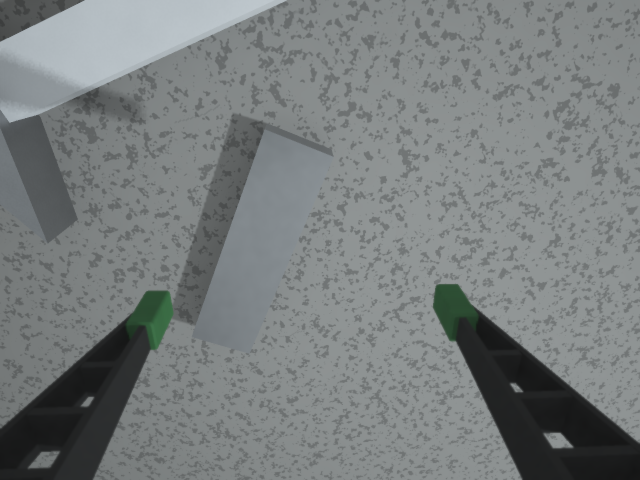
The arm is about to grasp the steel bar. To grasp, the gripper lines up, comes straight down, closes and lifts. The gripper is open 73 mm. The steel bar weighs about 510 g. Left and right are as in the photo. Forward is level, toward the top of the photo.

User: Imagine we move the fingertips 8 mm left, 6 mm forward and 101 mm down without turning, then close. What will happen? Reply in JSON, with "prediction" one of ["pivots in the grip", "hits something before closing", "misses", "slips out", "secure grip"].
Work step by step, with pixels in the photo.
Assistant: Open fingertips: (210, 177) and (359, 175)
Their height above the table: 9 mm
Way in: clear.
The fingers overlap it by 7 mm from their tips.
Width at the pads: 39 mm
Once gripped, the pads press on it about 20° from head-on.
Weight: about 510 g
Center of mass: (257, 248), 42 mm horizontally from the middle of where it's gripped
That's more twist than the pads can resist.
Answer: {"prediction": "pivots in the grip"}

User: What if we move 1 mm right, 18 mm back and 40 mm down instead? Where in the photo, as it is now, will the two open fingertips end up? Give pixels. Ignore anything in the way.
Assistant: (212, 284) and (402, 279)

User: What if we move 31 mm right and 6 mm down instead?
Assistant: (284, 288) and (529, 283)

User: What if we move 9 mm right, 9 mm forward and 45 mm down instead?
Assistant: (226, 211) and (425, 208)

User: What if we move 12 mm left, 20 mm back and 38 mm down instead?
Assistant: (176, 292) and (369, 287)

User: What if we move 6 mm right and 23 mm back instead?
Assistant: (203, 367) and (443, 360)

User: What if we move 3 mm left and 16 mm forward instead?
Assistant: (152, 250) and (430, 245)

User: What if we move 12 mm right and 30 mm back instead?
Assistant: (225, 383) and (459, 376)
